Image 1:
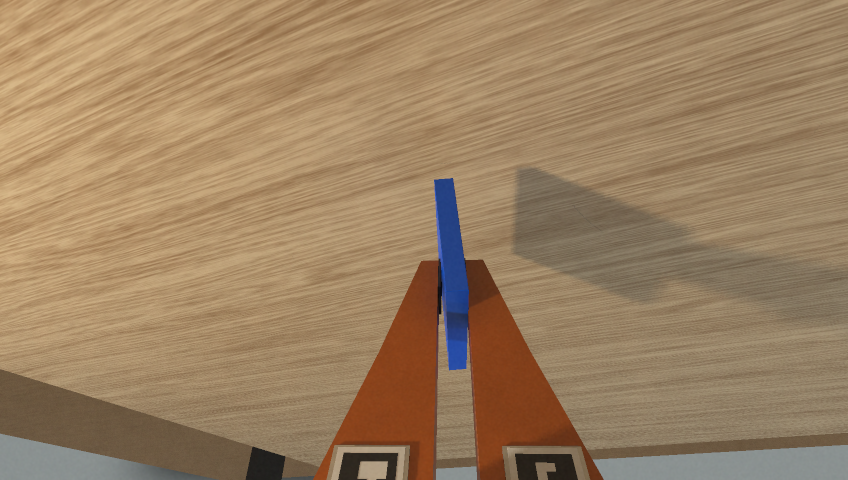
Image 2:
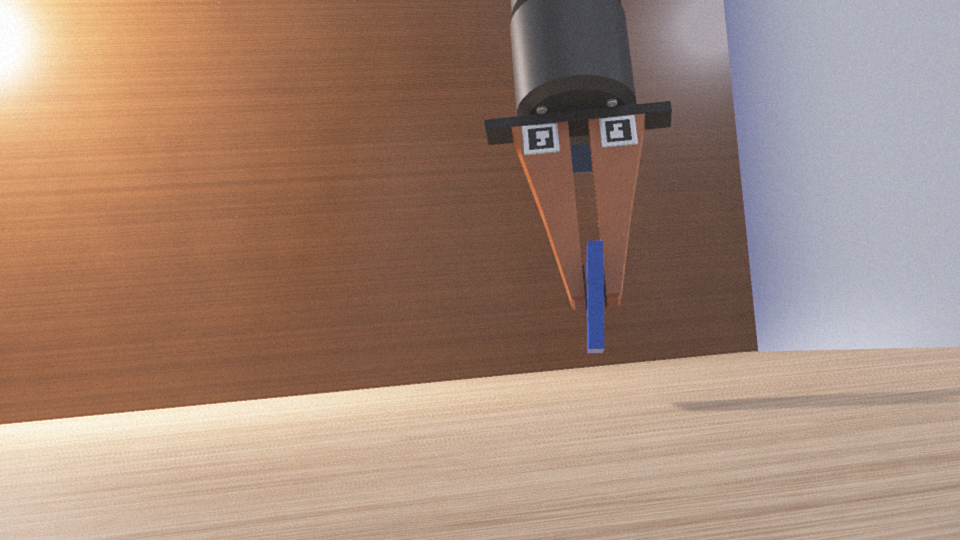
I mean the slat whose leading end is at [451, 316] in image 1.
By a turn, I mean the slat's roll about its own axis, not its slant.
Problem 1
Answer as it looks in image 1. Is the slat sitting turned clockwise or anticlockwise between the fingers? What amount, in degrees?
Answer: 5° anticlockwise
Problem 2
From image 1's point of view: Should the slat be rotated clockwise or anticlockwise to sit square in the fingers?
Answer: clockwise
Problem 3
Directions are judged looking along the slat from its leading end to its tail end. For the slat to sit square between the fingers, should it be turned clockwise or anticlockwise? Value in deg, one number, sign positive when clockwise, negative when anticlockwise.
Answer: -5
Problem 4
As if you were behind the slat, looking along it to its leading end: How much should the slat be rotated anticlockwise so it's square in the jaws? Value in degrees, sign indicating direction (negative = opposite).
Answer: -5
